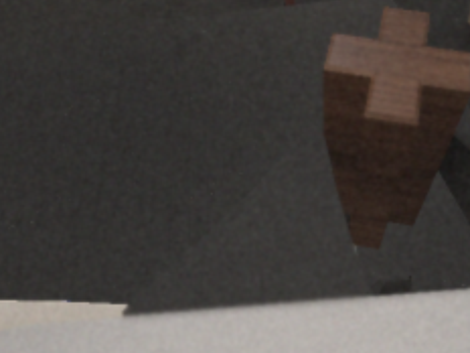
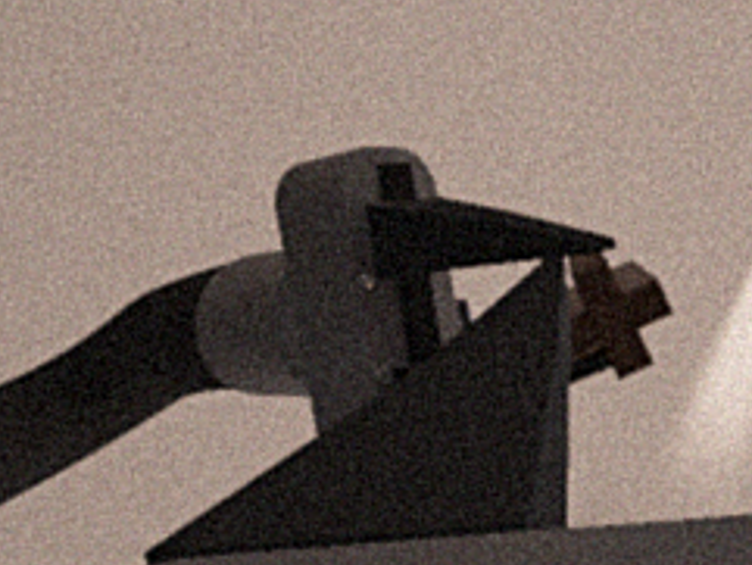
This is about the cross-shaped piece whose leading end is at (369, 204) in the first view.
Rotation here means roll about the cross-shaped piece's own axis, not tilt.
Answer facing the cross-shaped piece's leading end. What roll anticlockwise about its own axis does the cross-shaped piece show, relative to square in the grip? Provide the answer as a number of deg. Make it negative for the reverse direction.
16
